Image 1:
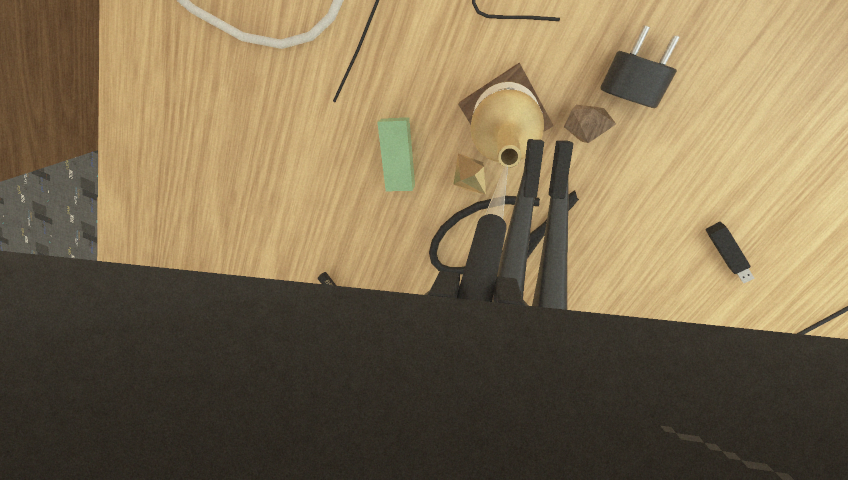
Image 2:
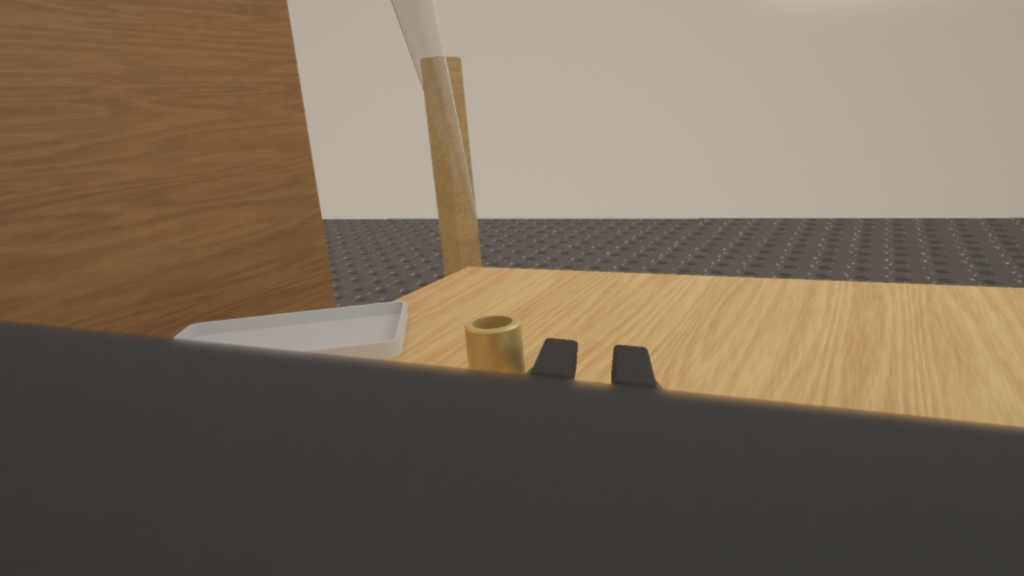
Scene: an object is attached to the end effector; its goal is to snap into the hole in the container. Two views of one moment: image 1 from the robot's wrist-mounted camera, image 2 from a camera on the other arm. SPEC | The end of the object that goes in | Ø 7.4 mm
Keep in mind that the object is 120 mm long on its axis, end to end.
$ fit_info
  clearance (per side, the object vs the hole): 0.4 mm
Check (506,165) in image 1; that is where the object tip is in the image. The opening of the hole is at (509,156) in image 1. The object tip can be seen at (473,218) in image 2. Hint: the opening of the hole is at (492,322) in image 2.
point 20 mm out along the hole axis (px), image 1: (510,169)
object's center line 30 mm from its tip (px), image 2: (430,62)
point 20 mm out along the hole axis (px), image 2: (482,223)
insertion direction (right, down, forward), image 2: [0.09, 0.96, 0.26]
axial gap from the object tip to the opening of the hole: 20.7 mm
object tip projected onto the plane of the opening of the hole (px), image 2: (483,320)
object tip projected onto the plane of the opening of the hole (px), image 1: (505,153)
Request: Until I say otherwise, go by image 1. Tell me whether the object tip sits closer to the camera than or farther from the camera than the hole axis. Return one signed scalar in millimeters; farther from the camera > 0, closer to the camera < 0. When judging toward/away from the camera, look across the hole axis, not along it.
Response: -2.0
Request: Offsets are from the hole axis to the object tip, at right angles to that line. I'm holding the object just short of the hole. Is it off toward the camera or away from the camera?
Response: It's off toward the camera.
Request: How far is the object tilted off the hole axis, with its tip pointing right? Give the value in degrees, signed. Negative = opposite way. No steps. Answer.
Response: +9
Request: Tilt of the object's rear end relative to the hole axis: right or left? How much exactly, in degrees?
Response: left, 9 degrees
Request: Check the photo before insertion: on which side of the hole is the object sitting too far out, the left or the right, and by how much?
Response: The left, 1.7 mm
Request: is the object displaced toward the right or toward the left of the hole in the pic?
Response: toward the left
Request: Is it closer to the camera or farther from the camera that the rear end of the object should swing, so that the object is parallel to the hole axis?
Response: closer
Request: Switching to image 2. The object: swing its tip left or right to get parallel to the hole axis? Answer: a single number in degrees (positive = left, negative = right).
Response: +9
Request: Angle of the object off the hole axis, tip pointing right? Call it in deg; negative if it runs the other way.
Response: +9
